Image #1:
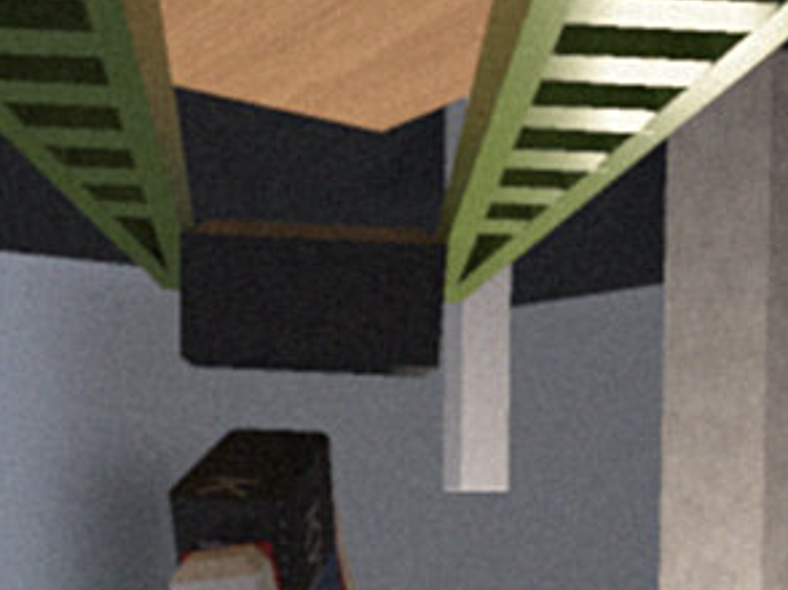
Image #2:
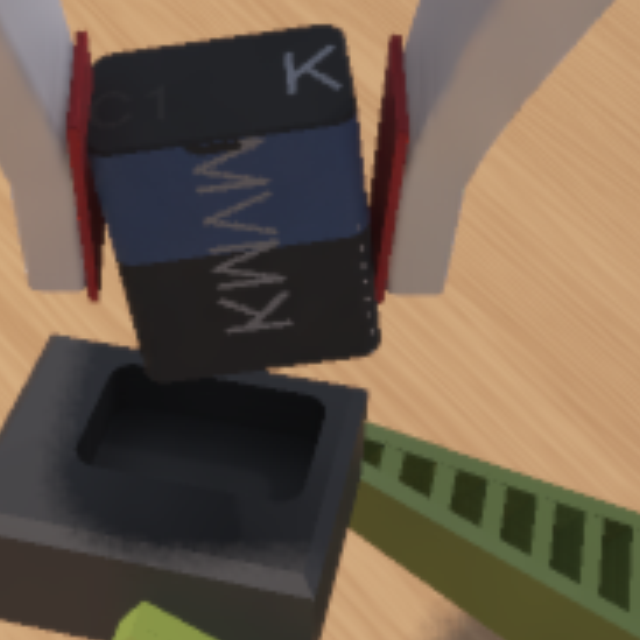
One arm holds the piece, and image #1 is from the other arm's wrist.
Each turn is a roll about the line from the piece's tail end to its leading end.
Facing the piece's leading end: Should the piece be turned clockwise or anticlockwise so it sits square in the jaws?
Anticlockwise
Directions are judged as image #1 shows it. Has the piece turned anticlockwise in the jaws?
No
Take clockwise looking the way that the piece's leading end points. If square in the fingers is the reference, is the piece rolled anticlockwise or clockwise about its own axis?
Anticlockwise
